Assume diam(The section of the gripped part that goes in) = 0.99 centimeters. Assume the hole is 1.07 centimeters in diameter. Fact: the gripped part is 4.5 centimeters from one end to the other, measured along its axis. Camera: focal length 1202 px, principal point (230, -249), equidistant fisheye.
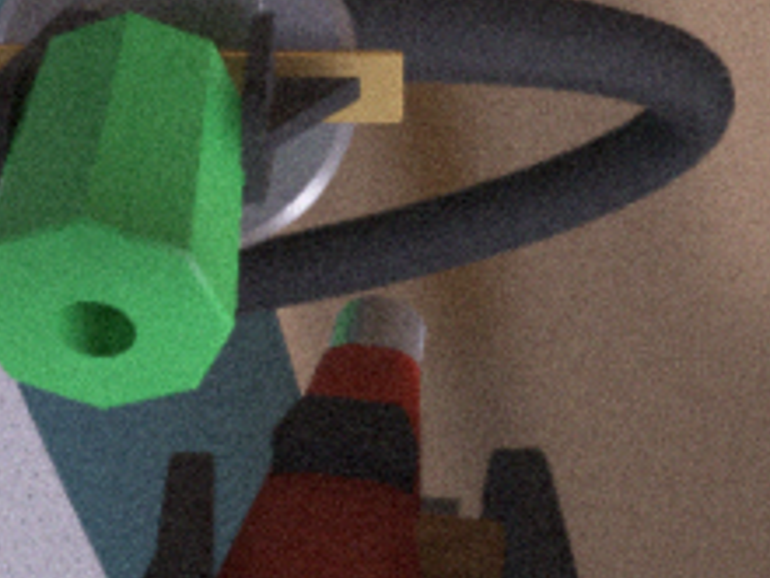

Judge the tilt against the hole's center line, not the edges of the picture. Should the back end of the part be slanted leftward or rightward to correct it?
It should be slanted rightward.
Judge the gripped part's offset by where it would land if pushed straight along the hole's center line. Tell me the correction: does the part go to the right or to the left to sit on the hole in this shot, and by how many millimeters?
To the left, 33.2 millimeters
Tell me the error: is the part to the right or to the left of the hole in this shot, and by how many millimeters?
To the right, 33.2 millimeters
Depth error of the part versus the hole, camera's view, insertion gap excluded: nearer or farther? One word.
nearer
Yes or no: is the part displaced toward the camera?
Yes
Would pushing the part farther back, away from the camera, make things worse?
No
